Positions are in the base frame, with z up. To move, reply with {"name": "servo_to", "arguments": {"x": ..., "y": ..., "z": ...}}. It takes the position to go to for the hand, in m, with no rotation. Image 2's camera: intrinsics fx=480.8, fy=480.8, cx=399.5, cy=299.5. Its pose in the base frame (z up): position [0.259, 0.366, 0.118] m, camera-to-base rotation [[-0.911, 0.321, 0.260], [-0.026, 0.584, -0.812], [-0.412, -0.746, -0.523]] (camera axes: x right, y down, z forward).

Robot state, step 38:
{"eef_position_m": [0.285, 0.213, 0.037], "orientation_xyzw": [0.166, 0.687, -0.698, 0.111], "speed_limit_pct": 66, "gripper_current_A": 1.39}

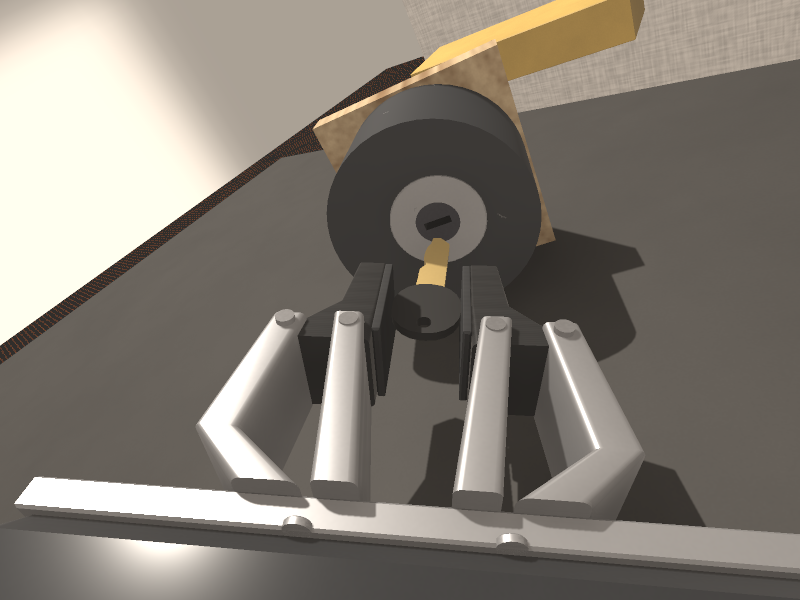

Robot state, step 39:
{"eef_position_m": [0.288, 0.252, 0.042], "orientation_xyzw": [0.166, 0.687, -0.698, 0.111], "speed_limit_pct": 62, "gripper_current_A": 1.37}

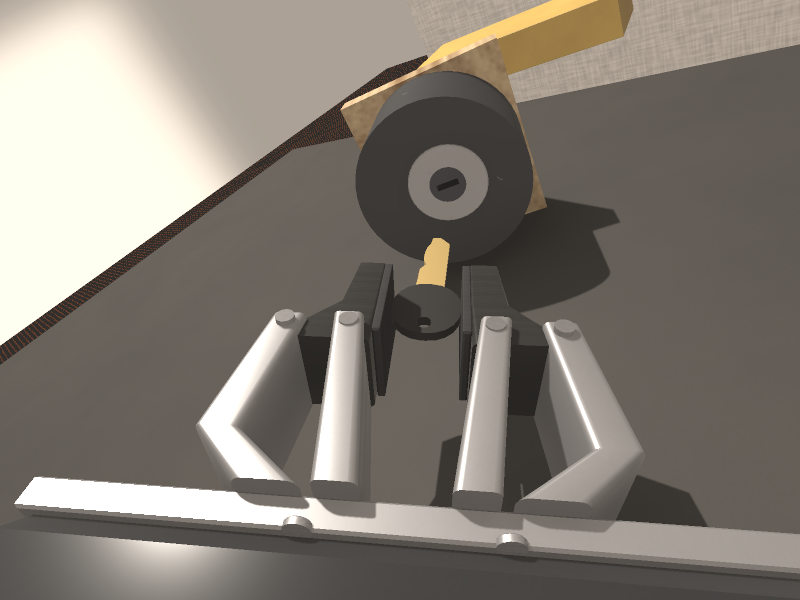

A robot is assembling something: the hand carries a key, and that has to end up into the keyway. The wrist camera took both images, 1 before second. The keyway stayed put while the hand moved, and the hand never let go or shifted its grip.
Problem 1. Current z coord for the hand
0.042
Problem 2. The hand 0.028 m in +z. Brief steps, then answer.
Now at [0.288, 0.252, 0.042]
Move by [0.000, 0.000, 0.028]
x: 0.288 + 0.000 = 0.288
y: 0.252 + 0.000 = 0.252
z: 0.042 + 0.028 = 0.070
Answer: {"name": "servo_to", "arguments": {"x": 0.288, "y": 0.252, "z": 0.070}}
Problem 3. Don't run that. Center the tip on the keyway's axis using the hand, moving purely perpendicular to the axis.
{"name": "servo_to", "arguments": {"x": 0.285, "y": 0.252, "z": 0.043}}
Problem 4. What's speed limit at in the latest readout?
62%
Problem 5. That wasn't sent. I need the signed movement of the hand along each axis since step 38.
[0.003, 0.039, 0.005]
